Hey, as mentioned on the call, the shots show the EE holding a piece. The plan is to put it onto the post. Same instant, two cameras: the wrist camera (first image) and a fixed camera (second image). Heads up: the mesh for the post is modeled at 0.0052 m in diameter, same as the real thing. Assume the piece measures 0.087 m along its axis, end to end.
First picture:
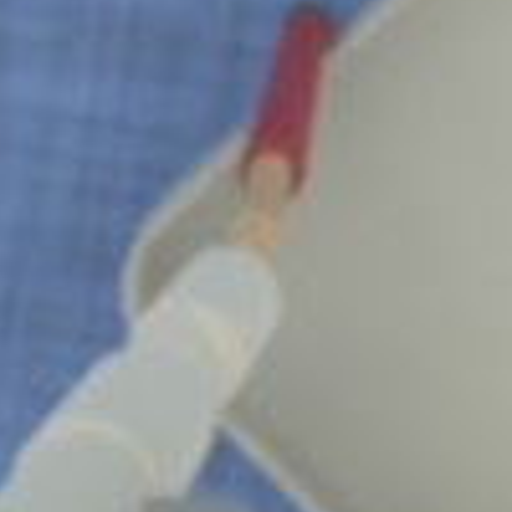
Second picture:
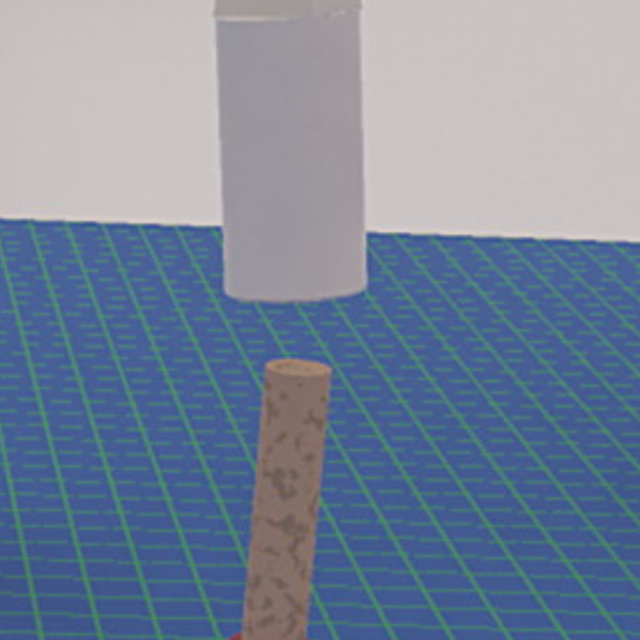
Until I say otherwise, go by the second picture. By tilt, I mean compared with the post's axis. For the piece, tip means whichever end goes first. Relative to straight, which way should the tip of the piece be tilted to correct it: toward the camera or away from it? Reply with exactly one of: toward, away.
away
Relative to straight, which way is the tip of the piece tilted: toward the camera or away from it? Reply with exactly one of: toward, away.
toward
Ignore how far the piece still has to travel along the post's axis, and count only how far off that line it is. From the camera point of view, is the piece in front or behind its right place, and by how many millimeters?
In front, 5.2 mm
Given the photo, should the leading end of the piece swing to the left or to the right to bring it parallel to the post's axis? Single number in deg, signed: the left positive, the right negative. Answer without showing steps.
7
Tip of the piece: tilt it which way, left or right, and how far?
7° to the left
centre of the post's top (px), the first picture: [257, 233]
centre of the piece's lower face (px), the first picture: [228, 298]
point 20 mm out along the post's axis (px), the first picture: [241, 298]
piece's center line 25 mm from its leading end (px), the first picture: [176, 372]
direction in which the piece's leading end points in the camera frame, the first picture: [0.10, -0.07, 0.99]
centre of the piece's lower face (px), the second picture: [295, 291]
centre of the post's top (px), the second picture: [298, 367]
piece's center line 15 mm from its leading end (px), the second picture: [289, 96]
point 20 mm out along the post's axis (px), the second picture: [321, 117]
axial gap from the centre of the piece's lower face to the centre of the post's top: 7.3 mm
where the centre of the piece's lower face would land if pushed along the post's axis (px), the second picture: [287, 382]
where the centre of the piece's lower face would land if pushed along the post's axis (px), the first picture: [234, 274]
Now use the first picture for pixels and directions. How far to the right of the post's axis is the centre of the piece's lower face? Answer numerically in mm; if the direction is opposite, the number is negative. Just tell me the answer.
-1.3
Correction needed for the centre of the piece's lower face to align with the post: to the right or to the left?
right
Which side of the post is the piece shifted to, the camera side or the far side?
The far side, 5.1 mm.
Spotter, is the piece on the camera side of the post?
No
